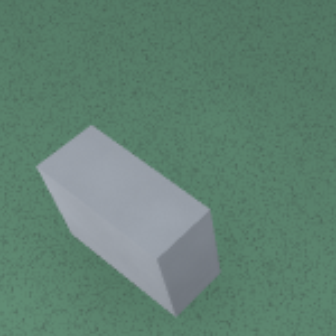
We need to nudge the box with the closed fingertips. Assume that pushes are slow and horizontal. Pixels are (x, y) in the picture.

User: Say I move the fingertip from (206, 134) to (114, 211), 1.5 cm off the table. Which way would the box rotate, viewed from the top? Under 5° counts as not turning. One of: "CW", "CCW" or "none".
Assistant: CCW
